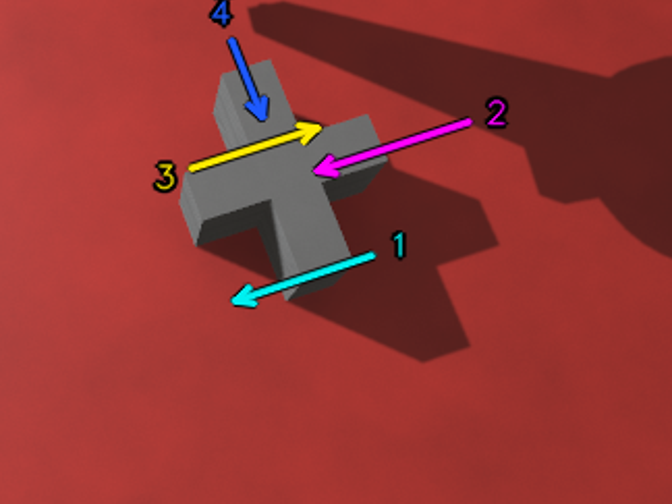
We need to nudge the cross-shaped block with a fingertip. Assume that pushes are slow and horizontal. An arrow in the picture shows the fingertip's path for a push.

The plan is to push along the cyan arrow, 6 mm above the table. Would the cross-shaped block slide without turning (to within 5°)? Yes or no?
No
